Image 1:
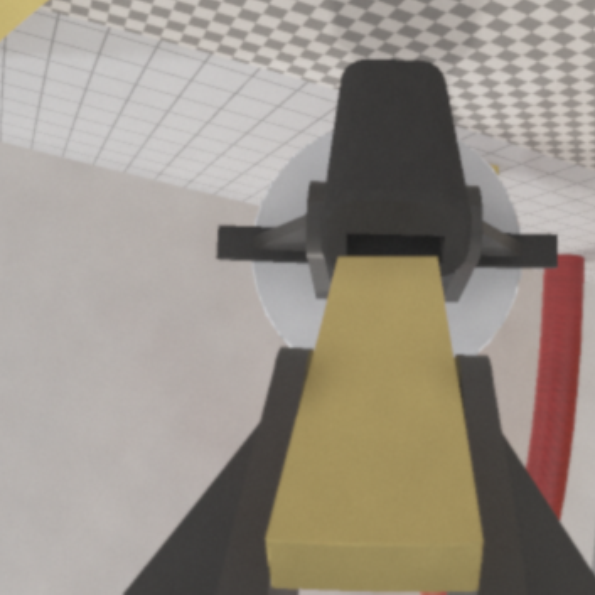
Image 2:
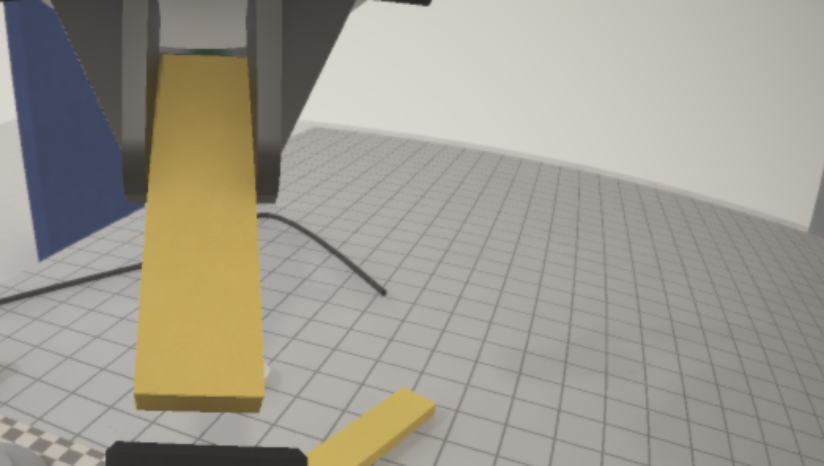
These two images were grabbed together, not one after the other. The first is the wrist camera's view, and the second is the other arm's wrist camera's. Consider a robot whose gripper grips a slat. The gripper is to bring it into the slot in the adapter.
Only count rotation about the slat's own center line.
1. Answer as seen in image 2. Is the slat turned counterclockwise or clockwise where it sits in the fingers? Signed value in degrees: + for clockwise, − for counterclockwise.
2
